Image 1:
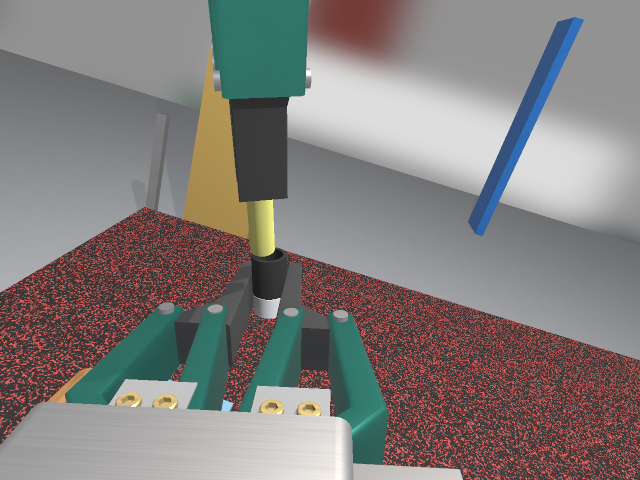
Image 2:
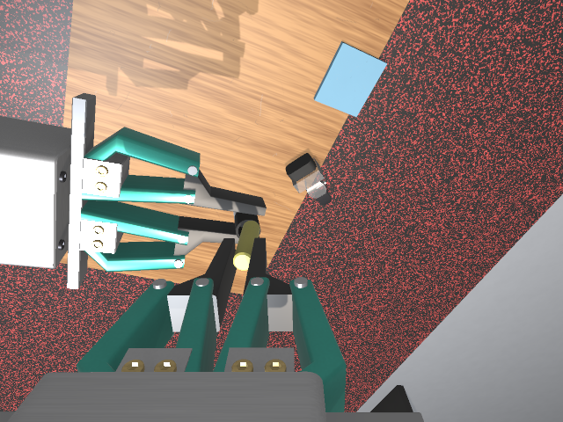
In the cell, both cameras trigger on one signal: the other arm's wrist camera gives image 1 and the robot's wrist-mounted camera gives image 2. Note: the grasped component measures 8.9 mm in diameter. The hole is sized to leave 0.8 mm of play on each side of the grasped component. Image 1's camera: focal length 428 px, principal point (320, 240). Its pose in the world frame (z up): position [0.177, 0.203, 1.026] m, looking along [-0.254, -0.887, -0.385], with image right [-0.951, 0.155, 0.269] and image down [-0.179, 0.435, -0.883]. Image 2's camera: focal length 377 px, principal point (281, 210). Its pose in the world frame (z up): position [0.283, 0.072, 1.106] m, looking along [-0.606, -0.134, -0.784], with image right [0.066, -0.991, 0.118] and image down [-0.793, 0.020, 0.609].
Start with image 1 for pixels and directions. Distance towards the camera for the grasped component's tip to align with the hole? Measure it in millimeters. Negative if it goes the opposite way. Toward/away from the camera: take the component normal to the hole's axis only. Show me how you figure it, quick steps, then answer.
Image 1: tip at (262, 250), hole at (269, 254)
Image 2: tip at (251, 227), hole at (248, 230)
Let g be the gap along the axis, d the offset away from image 1's camera, and s the offset to the right in image 1
s ≈ -2.2 mm
In image 1 it looks 1.4 mm out along the axis: 0.9 g + 0.44 d = 1.4
In image 2 it looks 1.9 mm across the axis (right is positive): 0.98 d - 0.19 s = 1.9
Solving: g = 0.8 mm, d = 1.5 mm
Final answer: 1.5
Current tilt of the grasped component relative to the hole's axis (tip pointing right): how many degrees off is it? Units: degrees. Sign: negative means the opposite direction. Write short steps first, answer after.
Tip at (262, 250)
20 mm back along its center line: (259, 204)
If it were straight, that would be at (261, 199)
The difference has a component of 1.2 px left
At about 2.9 px/mm, that's 1.2 / 2.9 = 0.4 mm
Its rear end leans asin(0.4 / 20) = 1° that way, so its tip points right
Final answer: 1
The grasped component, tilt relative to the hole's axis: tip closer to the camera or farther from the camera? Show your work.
If it were straight, the grasped component would be seen about 65° from end-on
It's seen about 54° from end-on
Its rear end leans 65 - 54 = 11° closer to the camera, so its tip points farther from the camera
Final answer: Farther
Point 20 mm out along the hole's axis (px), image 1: (267, 202)
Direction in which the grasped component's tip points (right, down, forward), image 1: [-0.03, 0.82, 0.57]
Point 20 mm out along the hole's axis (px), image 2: (251, 249)
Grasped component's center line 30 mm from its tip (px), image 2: (244, 255)
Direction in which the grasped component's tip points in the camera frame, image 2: [0.03, -0.37, 0.93]
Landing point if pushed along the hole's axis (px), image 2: (251, 227)
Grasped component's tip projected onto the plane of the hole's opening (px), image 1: (262, 252)
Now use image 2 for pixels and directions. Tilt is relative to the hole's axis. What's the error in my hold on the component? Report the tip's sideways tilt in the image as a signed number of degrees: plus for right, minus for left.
11°
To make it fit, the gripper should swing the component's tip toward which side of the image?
Left
